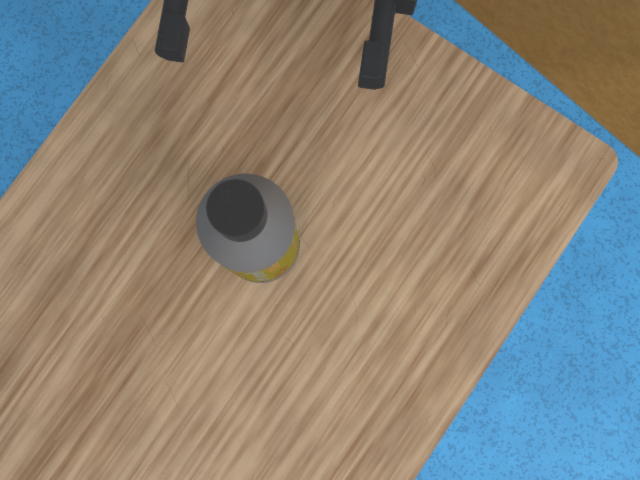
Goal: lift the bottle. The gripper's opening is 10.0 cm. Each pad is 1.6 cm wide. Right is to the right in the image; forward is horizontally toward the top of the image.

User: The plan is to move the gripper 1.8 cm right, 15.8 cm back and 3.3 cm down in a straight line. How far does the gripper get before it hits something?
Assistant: About 9.6 cm
